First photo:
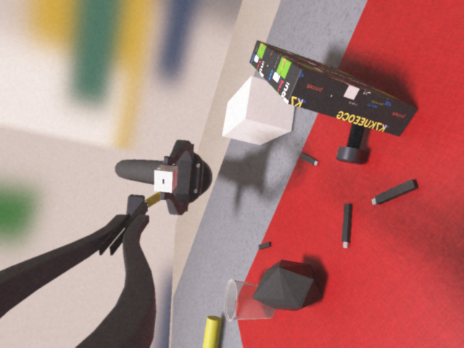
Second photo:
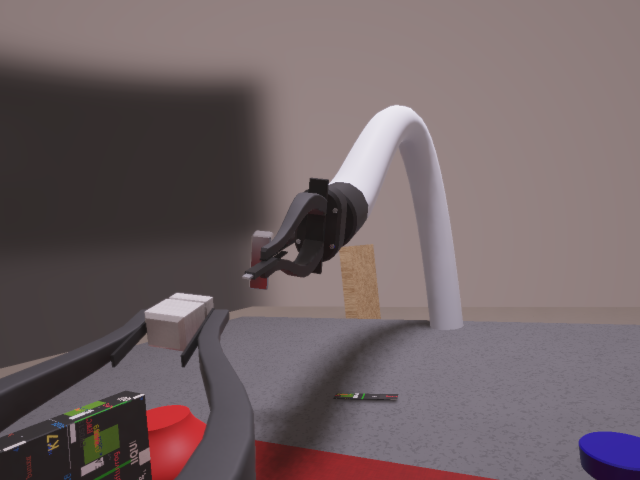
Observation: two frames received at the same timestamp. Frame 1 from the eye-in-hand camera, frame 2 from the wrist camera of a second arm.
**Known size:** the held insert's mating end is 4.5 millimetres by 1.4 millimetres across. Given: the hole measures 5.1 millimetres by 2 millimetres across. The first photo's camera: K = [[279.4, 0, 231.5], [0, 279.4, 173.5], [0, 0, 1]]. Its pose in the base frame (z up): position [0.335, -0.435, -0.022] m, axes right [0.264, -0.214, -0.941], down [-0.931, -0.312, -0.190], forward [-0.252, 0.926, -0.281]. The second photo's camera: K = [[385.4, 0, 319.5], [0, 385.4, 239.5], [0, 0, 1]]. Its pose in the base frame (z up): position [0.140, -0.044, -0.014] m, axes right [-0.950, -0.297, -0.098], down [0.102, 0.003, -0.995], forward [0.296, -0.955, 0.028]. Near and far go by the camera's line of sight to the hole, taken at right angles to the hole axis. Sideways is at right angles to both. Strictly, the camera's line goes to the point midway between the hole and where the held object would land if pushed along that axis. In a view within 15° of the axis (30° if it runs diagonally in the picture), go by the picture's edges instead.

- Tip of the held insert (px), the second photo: [245, 278]
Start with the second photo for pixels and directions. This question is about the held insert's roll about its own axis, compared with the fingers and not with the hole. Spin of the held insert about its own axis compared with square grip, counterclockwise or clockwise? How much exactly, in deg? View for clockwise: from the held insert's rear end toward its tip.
Can't tell exactly from this view: somewhere between 6.0° clockwise and 24.0° counterclockwise. A closer look or another angle would help.
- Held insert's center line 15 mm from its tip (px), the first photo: [140, 212]
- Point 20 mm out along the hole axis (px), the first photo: [157, 188]
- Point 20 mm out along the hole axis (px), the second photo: [218, 294]
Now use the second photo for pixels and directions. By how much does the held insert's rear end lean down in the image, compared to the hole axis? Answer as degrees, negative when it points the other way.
1.4
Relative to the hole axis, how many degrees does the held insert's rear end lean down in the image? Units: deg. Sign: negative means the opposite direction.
1.4
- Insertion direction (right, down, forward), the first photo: [0.00, -0.26, 0.97]
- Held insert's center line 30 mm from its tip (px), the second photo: [267, 263]
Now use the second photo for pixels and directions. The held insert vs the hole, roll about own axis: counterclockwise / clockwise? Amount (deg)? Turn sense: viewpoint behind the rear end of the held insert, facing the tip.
Hard to tell from this view: probably between 1.0° clockwise and 29.0° counterclockwise. A closer look or another angle would help.
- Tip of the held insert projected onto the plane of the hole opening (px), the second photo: [203, 308]
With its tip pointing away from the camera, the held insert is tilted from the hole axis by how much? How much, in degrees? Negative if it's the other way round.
0.9
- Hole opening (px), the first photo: [163, 181]
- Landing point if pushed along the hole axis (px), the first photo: [161, 185]
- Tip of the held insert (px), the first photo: [146, 203]
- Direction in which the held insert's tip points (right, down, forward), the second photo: [-0.29, 0.22, -0.93]
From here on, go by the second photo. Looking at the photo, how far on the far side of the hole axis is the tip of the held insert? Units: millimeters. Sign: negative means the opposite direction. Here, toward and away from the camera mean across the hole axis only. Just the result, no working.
-4
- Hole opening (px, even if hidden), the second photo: [196, 310]
